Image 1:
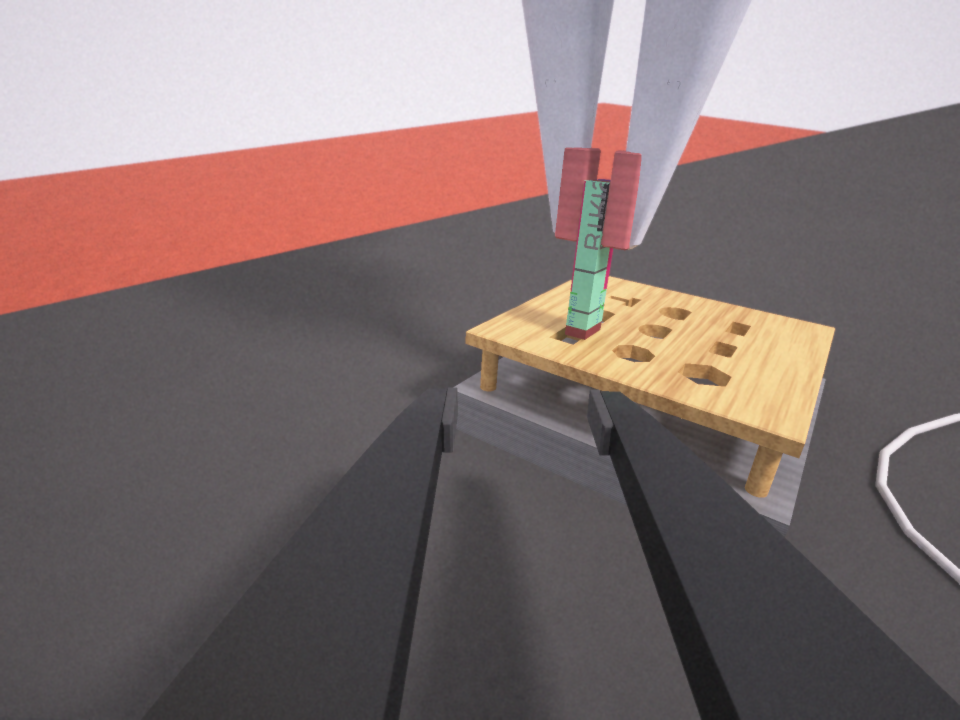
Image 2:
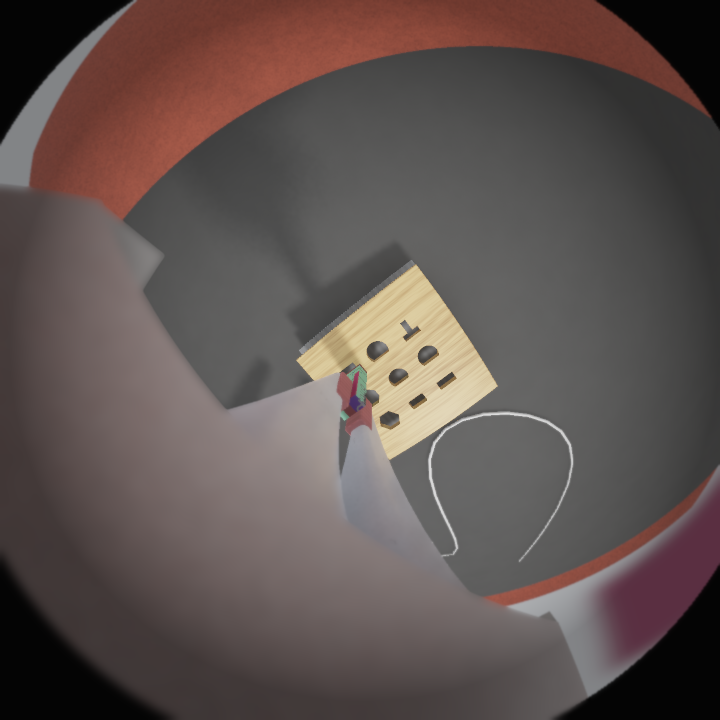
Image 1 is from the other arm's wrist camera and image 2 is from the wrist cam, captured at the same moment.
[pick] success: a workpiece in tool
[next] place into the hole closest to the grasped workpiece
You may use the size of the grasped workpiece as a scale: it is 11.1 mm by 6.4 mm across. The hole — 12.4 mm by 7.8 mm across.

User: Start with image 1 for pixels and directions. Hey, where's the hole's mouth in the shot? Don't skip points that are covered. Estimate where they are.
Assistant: [570, 334]
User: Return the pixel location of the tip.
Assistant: [582, 332]
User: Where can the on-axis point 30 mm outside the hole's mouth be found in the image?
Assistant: [585, 232]
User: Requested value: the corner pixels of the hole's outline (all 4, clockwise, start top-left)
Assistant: [548, 337], [568, 325], [591, 331], [573, 344]
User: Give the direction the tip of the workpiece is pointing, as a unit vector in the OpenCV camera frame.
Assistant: [-0.06, 0.91, 0.41]
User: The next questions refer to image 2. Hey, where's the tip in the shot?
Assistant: [355, 373]
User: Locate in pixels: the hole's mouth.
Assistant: [348, 373]
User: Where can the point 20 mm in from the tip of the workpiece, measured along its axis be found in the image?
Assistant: [353, 387]
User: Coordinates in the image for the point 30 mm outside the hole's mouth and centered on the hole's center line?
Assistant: [342, 397]
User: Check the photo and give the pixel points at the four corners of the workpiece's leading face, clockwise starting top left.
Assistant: [344, 375], [359, 363], [367, 372], [351, 383]
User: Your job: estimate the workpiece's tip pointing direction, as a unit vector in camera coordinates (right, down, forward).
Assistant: [0.02, -0.22, 0.97]
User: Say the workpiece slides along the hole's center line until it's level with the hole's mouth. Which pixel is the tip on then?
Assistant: [355, 373]
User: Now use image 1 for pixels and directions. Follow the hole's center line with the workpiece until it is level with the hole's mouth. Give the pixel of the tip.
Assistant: [582, 333]
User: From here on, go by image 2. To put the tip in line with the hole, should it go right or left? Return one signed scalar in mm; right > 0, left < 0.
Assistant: -3.9
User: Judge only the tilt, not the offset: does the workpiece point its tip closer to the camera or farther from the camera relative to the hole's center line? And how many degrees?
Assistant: 2° farther
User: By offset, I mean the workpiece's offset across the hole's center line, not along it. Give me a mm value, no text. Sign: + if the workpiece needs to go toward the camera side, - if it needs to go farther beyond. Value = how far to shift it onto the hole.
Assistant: -1.2
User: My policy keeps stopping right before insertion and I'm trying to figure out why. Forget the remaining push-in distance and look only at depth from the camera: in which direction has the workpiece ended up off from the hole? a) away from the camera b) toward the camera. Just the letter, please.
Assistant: b
